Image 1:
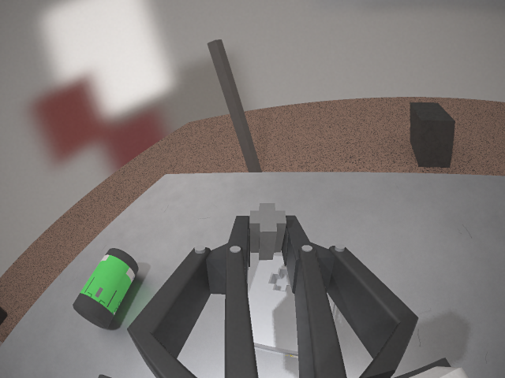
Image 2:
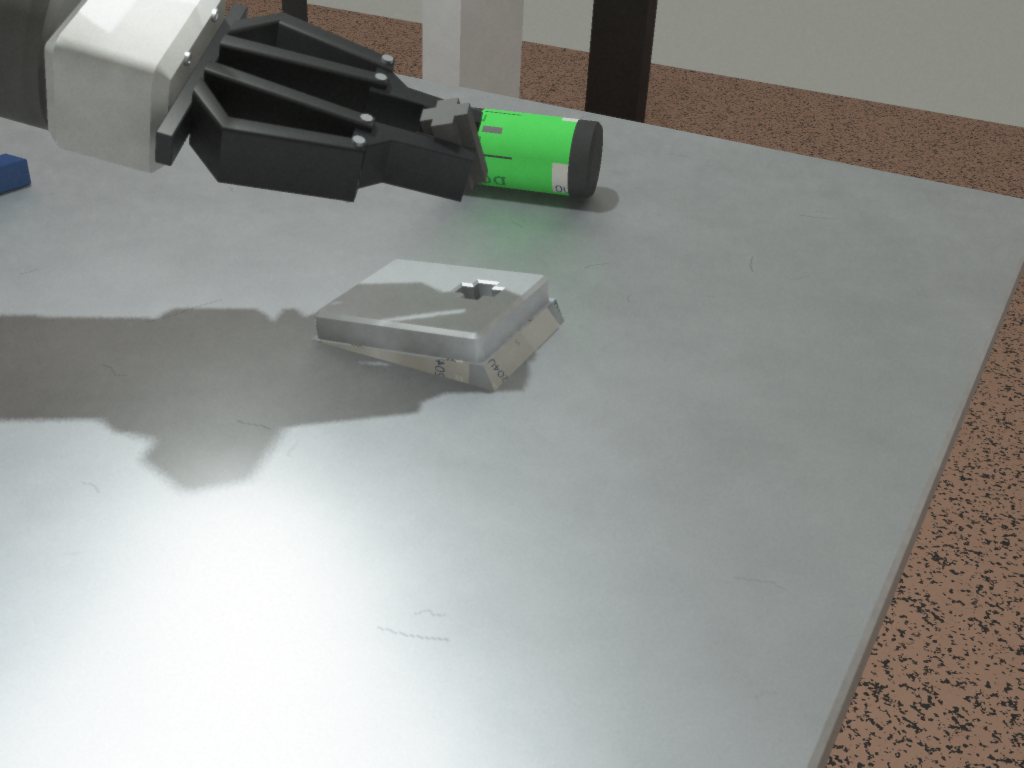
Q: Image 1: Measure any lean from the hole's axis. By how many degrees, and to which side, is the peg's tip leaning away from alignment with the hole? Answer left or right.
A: 15 degrees, left
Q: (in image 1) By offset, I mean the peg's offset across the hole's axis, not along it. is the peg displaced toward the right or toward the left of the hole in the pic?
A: toward the left
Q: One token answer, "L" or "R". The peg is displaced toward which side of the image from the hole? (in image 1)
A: L
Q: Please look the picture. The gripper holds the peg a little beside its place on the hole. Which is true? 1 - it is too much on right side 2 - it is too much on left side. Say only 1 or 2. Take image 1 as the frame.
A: 2
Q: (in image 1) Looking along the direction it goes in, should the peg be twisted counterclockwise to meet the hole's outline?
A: No.
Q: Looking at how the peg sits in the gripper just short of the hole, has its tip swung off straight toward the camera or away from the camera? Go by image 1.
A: Its tip has swung 12° away from the camera.
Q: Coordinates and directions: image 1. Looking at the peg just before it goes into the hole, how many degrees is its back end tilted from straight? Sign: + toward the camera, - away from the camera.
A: +12°
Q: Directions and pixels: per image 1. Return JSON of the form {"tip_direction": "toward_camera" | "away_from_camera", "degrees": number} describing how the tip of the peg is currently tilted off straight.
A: {"tip_direction": "away_from_camera", "degrees": 12}
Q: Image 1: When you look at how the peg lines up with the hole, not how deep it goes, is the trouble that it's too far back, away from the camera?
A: No
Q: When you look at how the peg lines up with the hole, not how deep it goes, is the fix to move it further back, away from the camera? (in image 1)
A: Yes
